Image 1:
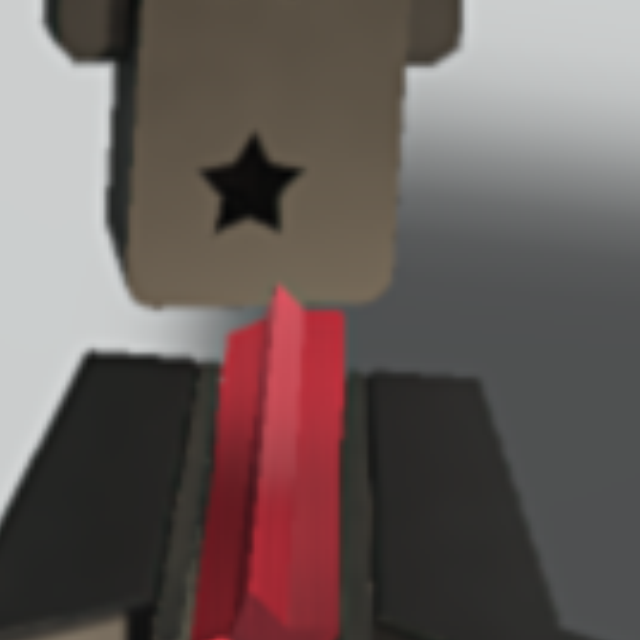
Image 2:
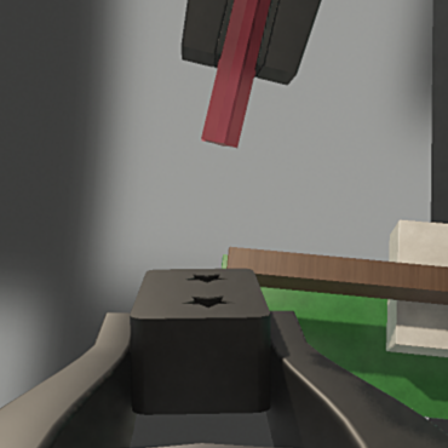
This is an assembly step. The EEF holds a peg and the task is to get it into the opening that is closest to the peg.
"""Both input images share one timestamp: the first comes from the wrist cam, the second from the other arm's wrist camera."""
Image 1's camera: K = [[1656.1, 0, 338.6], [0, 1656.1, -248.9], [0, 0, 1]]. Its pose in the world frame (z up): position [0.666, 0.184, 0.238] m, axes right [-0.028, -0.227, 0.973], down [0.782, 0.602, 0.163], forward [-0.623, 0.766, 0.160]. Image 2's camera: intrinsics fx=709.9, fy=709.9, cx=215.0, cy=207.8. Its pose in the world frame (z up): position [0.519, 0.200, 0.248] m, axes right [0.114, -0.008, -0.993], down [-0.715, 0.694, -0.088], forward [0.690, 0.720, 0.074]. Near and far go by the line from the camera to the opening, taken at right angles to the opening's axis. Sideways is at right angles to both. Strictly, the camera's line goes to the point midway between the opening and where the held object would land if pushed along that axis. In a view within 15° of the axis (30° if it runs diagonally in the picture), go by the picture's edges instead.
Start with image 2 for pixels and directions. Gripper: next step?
Tilt the peg's tail end 14 deg left and 6 deg closer to the camera, pivoting on its leading end. Roll it 16 deg clockwise, as seen from its tail end. Shift the peg 2.4 mm left and 2.0 mm closer to the camera. Then guide it straight in.
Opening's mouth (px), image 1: (250,187)
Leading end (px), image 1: (289,340)
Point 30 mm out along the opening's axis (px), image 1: (336,326)
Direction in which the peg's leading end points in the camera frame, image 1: [0.00, -0.13, 0.99]
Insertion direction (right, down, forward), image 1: [-0.24, -0.05, 0.97]
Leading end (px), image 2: (217,143)
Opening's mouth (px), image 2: (206,277)
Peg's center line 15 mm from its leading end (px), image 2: (234,71)
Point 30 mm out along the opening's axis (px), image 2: (205,130)
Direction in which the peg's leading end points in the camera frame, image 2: [-0.23, 0.97, 0.00]
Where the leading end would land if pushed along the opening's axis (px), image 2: (218,275)
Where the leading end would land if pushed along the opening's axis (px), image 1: (220,211)

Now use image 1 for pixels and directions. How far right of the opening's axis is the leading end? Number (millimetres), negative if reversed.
-3.2
